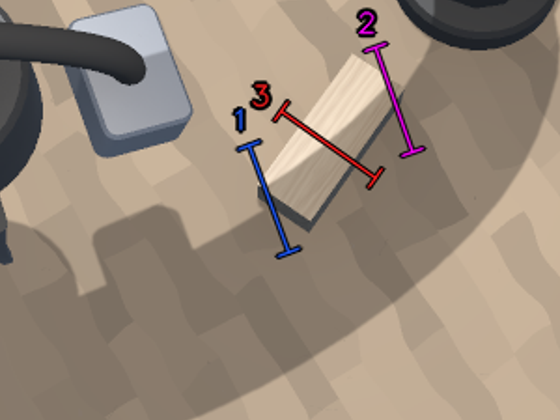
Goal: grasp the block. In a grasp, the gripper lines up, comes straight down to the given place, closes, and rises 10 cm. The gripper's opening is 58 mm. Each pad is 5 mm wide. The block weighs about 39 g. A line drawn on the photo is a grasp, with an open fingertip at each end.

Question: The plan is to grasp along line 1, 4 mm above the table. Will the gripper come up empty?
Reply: Yes
